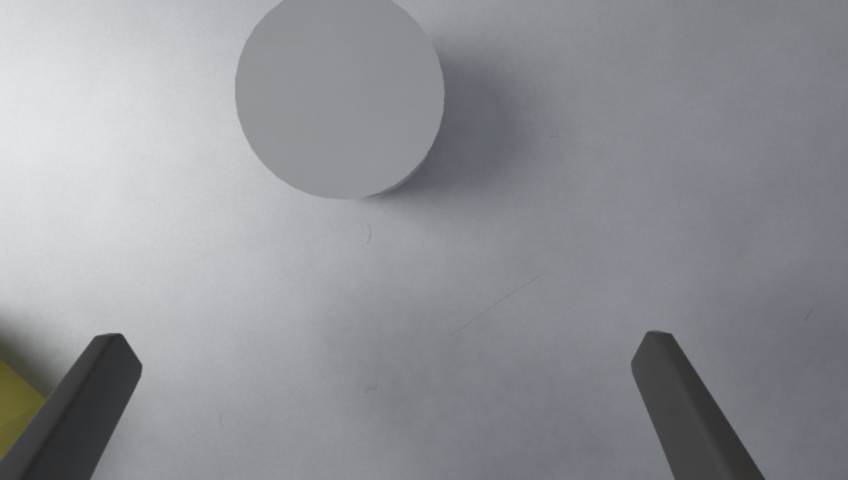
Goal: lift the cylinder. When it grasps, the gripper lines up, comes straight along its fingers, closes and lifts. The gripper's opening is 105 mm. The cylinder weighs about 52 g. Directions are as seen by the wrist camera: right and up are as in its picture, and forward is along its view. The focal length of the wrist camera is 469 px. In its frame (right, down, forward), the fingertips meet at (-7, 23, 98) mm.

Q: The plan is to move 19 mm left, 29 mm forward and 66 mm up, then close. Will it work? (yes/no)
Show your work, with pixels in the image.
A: Open fingertips: (129, 77) and (518, 81)
Their height above the table: 10 mm
Way in: clear.
The fingers overlap it by 34 mm from their tips.
Width at the pads: 46 mm
Once gripped, the pads press on it head-on.
Weight: about 52 g
Center of mass: (350, 108)
The pads can hold that.
Answer: yes
